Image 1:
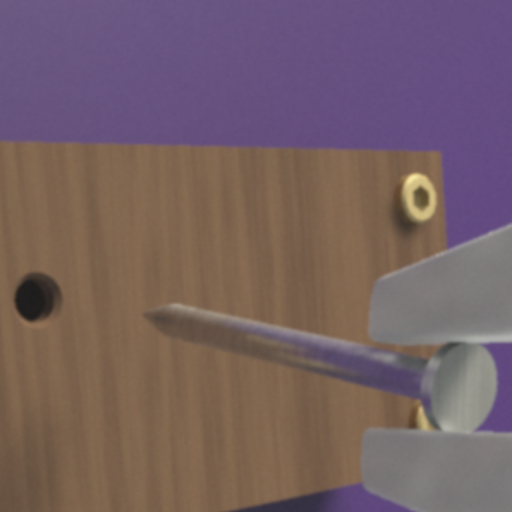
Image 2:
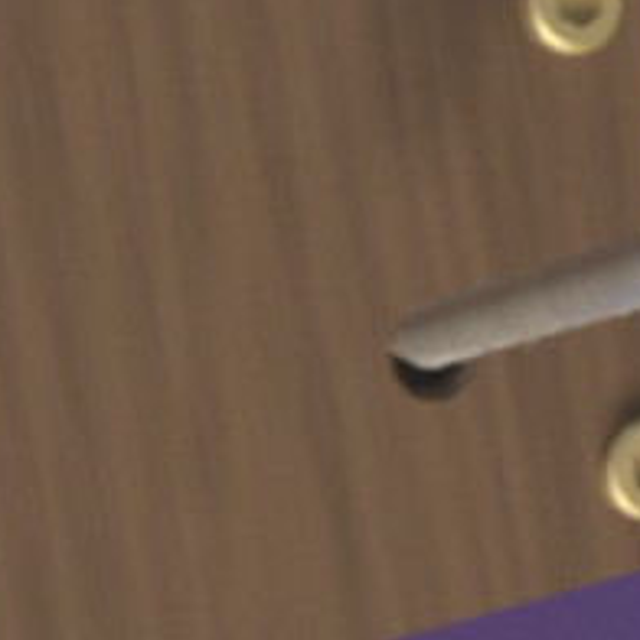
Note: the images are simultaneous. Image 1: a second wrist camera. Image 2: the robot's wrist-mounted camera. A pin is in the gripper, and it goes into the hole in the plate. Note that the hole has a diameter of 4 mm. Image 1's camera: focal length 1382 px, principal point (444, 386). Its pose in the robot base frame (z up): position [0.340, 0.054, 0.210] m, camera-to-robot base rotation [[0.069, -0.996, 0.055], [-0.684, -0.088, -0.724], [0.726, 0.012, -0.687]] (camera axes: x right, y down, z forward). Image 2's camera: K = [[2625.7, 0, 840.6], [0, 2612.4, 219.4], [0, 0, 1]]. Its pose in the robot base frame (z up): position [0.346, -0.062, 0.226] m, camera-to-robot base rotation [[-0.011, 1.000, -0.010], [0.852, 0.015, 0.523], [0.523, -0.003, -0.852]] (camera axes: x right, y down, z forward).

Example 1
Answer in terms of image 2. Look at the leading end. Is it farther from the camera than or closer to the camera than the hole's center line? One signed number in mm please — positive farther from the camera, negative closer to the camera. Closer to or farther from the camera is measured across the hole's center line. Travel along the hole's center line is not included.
-6

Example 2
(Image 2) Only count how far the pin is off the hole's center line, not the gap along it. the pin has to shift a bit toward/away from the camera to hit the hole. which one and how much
away, 6 mm

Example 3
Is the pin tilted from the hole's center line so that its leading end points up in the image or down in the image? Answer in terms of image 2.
down

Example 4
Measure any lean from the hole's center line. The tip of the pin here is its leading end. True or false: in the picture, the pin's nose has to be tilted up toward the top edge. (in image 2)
True
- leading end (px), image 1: (144, 314)
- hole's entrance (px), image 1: (37, 300)
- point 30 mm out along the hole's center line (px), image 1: (250, 288)
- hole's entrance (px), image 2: (434, 353)
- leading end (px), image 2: (392, 346)
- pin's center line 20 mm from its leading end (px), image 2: (573, 290)
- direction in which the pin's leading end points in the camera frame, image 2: [-0.52, 0.16, 0.84]
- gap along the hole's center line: 8 mm
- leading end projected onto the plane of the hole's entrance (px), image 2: (330, 339)
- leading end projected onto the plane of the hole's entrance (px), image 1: (92, 316)

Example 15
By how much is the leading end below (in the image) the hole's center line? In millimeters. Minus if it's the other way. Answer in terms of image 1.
2

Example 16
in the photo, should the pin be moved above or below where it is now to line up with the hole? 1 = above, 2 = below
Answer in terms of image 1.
1
